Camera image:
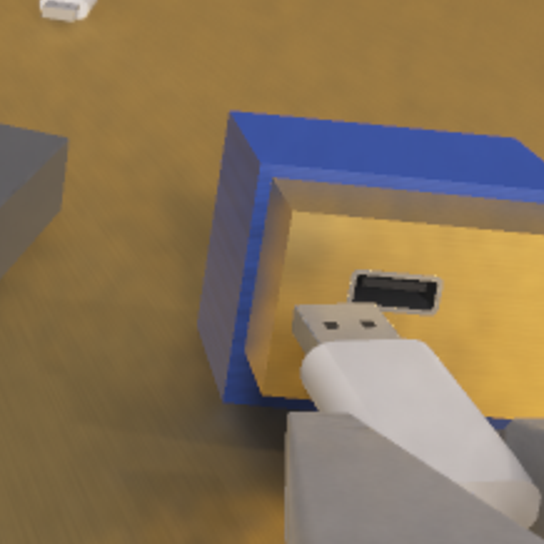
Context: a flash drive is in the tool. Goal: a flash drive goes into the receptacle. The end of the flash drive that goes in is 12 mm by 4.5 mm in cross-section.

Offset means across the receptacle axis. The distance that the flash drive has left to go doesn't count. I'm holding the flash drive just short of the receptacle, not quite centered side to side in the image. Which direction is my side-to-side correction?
Rightward.

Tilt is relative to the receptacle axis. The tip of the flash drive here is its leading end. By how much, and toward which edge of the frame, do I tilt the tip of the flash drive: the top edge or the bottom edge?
5° toward the bottom edge

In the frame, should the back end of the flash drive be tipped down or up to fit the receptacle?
up

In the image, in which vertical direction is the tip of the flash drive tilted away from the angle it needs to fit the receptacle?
Up

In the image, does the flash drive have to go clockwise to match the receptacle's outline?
Yes.

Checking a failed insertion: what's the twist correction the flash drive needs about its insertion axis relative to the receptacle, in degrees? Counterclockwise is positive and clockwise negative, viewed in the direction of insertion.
-4°

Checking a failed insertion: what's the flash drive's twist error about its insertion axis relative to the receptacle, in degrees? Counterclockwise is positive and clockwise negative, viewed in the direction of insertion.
4°

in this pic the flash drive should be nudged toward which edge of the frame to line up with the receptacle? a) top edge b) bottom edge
b

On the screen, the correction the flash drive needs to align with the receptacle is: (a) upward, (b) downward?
(b) downward

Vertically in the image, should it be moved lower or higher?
Lower

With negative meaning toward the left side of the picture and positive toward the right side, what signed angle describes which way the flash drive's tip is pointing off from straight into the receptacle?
-7°

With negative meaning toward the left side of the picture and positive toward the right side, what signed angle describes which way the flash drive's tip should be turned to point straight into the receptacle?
+7°
